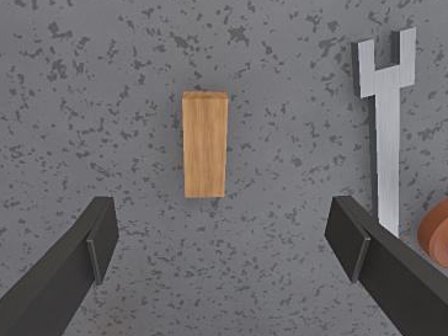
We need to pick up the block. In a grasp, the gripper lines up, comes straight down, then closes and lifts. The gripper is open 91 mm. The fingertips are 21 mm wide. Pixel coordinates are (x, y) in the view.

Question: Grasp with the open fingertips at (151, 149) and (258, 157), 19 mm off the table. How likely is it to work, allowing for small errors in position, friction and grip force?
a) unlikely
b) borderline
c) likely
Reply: c
